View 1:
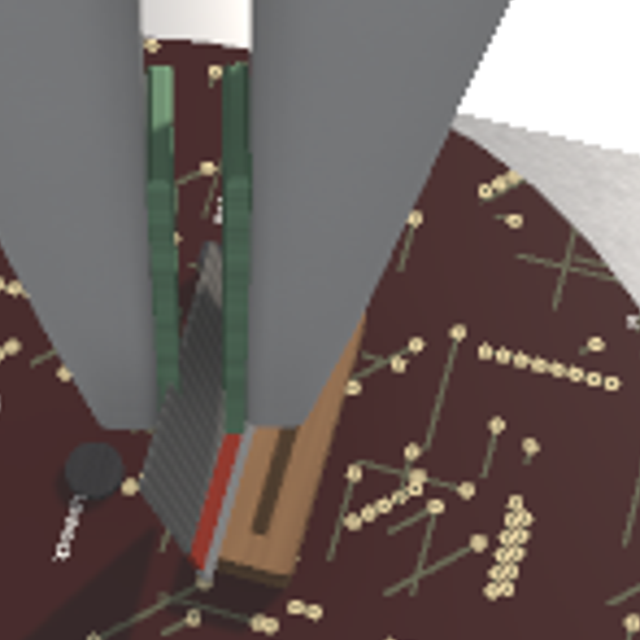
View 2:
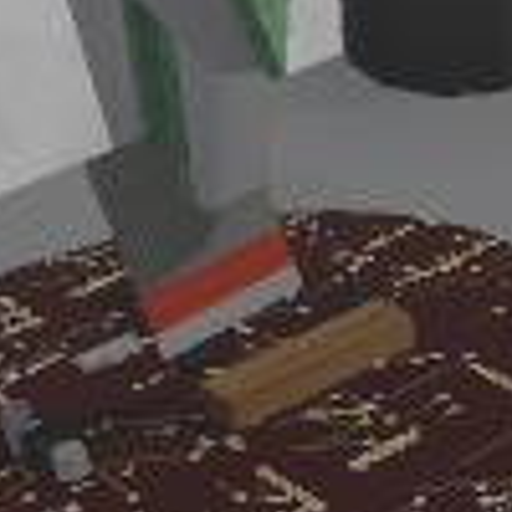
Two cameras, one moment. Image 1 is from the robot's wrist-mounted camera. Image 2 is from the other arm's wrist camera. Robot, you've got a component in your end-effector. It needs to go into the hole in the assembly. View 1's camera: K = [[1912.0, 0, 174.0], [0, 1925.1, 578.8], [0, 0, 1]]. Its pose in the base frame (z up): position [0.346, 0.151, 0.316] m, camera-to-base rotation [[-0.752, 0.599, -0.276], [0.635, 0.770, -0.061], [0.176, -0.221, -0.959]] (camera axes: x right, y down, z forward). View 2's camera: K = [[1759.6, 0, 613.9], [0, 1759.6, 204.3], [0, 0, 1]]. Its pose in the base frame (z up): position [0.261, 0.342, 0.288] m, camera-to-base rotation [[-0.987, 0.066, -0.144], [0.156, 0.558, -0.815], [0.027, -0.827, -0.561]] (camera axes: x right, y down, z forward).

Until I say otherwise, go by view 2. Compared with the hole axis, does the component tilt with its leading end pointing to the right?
Yes
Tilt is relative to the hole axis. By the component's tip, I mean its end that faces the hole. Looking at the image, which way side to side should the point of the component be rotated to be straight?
Left
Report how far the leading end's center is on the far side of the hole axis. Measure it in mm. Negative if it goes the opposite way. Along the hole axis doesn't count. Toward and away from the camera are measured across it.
-1.1
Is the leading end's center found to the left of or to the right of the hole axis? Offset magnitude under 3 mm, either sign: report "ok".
Left
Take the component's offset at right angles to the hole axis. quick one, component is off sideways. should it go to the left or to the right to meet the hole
to the right
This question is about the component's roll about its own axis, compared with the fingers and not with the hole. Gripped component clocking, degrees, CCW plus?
-17°
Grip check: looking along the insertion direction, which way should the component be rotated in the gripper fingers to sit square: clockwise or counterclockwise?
Counterclockwise
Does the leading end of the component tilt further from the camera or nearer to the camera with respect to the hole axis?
Nearer
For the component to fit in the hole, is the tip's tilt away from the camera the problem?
No
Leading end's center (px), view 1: [237, 473]
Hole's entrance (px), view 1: [287, 429]
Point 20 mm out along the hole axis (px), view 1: [289, 354]
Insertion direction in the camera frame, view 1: [0.05, 0.29, 0.96]
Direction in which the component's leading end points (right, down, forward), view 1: [0.21, 0.27, 0.94]
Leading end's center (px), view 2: [234, 322]
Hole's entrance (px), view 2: [307, 347]
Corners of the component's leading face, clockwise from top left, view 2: [163, 359], [299, 286], [302, 287], [166, 360]
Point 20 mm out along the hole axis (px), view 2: [279, 226]
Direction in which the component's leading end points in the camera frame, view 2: [0.27, 0.90, 0.33]
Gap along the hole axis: 7.4 mm
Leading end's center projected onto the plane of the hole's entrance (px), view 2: [245, 366]
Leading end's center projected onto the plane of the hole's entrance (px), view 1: [238, 497]
